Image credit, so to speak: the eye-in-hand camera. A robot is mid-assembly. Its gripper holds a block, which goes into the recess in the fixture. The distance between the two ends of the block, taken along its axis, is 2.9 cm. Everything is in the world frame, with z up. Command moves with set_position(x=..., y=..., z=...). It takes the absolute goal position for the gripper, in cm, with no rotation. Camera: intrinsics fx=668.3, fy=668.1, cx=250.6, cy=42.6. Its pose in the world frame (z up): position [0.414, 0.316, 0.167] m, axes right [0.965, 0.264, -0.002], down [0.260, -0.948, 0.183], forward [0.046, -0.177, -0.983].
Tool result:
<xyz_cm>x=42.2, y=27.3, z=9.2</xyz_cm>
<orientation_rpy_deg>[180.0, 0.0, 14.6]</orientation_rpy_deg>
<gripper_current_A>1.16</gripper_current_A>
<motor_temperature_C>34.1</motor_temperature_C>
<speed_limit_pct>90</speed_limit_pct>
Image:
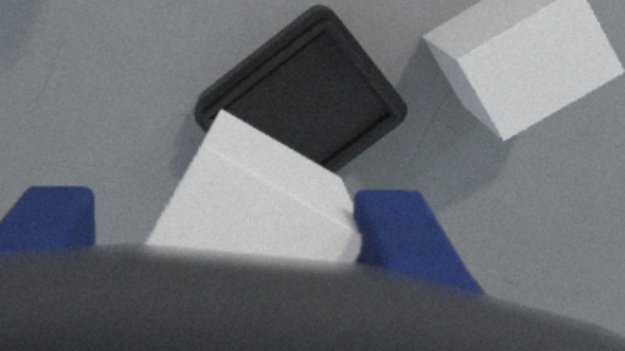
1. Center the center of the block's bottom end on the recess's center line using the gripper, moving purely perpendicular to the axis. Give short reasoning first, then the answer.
Now at x=42.2, y=27.3, z=9.2
Move by x=1.4, y=0.4, z=0.0
x: 42.2 + 1.4 = 43.6
y: 27.3 + 0.4 = 27.7
z: 9.2 + 0.0 = 9.2
So: set_position(x=43.6, y=27.7, z=9.2)
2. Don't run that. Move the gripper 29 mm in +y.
set_position(x=42.2, y=30.2, z=9.2)
